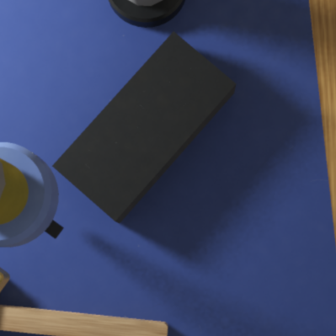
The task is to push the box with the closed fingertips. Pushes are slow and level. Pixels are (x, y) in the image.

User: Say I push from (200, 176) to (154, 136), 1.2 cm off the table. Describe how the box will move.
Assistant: It slides along with almost no turn.
